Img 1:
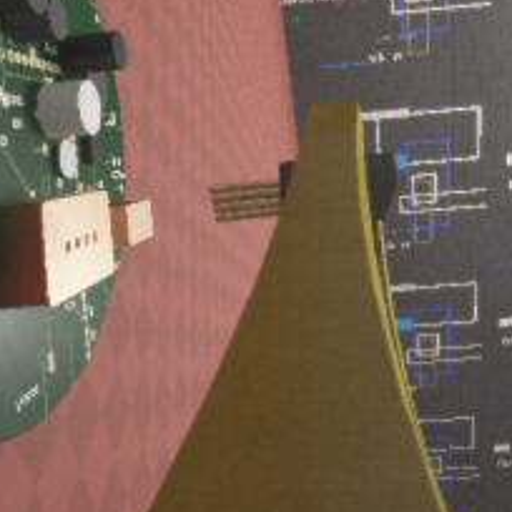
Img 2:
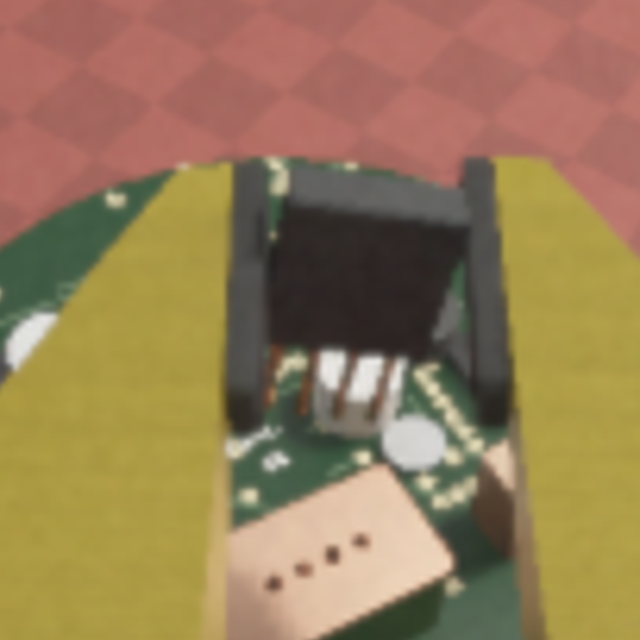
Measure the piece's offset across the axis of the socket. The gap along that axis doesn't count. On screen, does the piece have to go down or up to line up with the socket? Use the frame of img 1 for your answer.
Down
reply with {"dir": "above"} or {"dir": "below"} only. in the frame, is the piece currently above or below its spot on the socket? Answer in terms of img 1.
{"dir": "above"}
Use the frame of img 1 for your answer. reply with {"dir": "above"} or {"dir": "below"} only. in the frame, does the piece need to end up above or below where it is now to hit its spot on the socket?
{"dir": "below"}
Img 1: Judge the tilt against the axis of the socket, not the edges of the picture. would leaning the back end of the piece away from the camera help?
no
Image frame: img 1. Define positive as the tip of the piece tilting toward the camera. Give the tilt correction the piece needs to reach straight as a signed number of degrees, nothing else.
-8
